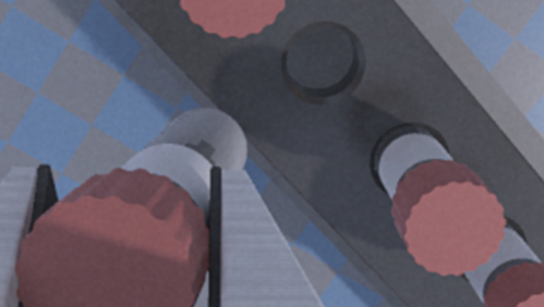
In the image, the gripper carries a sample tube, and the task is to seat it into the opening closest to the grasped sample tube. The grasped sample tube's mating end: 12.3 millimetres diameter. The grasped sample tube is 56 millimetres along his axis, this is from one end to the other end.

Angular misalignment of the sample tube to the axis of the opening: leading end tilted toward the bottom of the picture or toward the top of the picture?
down
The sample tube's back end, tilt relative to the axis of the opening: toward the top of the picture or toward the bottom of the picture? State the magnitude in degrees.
up, 7°
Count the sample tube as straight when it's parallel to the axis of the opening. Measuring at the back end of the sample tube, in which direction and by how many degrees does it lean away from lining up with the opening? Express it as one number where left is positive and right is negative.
+8°
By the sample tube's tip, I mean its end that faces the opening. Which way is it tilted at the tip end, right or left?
right
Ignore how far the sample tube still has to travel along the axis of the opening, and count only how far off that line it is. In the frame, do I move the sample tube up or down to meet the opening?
up
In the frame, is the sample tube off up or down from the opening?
down
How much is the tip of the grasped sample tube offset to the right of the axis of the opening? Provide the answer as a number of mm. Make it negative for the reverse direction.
-21
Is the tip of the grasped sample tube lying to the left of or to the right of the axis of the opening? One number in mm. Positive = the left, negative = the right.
21
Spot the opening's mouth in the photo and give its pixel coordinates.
(323, 63)
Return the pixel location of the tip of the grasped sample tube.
(206, 147)
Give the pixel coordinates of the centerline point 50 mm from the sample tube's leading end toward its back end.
(120, 261)
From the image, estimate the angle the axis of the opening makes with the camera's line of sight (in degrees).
15°
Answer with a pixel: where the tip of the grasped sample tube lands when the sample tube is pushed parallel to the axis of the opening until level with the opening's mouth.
(206, 100)
